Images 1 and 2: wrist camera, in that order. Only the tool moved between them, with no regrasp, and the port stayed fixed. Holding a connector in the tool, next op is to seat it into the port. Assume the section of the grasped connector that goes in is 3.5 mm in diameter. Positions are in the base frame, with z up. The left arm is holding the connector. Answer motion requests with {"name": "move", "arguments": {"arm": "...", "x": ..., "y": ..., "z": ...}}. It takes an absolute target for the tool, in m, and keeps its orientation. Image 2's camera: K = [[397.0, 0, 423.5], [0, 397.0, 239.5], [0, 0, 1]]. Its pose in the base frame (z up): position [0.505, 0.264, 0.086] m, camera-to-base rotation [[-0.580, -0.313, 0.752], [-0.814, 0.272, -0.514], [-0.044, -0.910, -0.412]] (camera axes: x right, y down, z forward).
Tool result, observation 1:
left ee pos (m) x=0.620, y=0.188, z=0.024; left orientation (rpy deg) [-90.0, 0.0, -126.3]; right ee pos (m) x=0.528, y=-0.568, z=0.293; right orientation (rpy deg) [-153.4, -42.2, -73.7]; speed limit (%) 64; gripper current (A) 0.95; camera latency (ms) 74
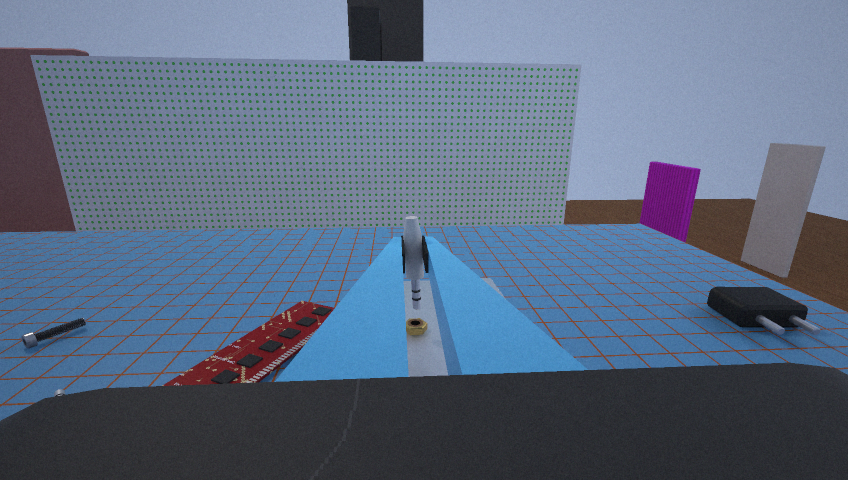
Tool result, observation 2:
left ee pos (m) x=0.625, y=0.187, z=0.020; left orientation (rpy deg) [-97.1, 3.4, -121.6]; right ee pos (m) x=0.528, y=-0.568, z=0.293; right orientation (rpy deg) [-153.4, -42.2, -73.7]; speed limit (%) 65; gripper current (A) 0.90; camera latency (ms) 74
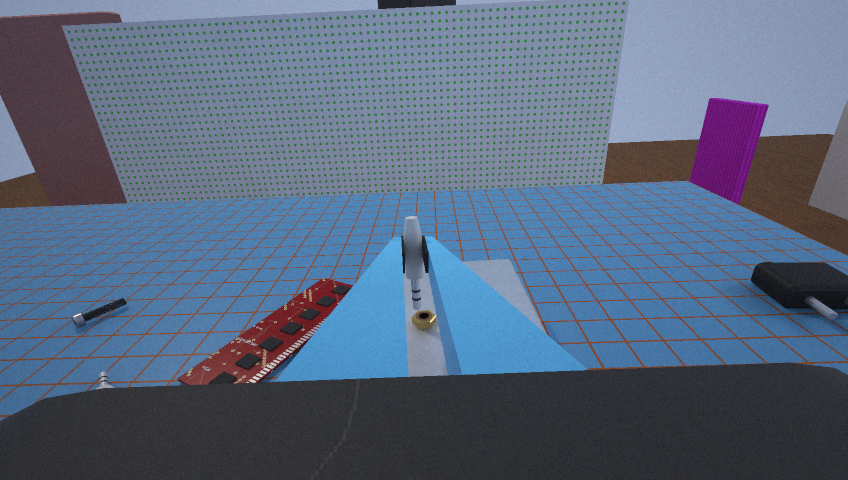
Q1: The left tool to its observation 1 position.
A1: {"name": "move", "arguments": {"arm": "left", "x": 0.620, "y": 0.188, "z": 0.024}}

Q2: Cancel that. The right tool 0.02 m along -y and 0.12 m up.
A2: {"name": "move", "arguments": {"arm": "right", "x": 0.528, "y": -0.588, "z": 0.413}}
